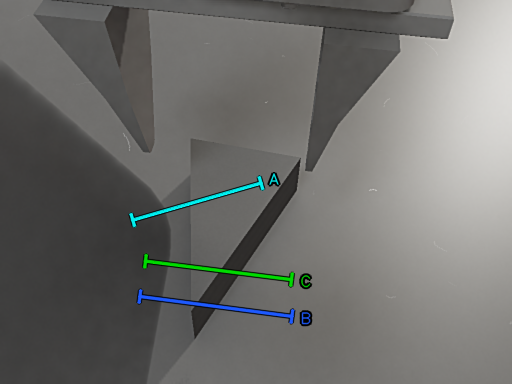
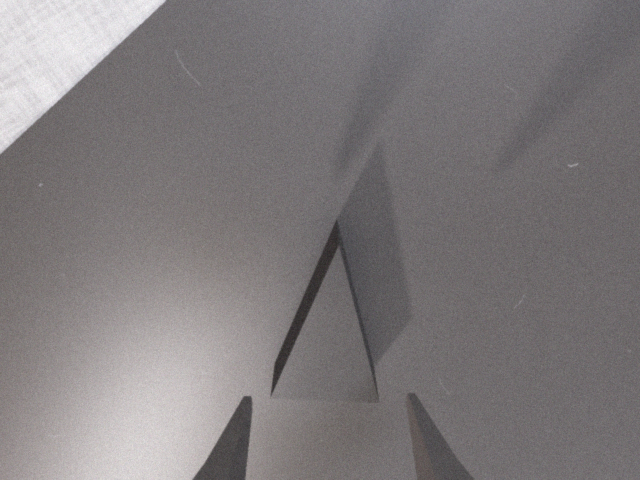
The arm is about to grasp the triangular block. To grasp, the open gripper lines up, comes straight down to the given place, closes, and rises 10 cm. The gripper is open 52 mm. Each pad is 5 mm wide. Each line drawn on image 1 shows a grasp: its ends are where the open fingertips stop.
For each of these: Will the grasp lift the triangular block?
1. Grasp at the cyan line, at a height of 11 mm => No.
